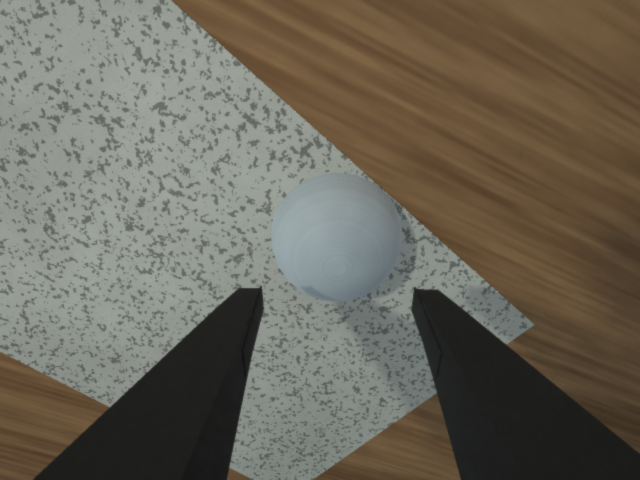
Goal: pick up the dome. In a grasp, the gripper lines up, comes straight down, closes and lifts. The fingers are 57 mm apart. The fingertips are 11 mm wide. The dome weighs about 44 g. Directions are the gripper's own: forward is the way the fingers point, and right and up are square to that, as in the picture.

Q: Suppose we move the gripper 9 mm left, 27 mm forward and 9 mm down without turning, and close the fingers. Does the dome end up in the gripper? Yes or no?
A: No

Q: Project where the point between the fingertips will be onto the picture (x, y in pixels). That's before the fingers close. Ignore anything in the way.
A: (316, 279)

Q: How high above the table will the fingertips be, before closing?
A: 24 mm
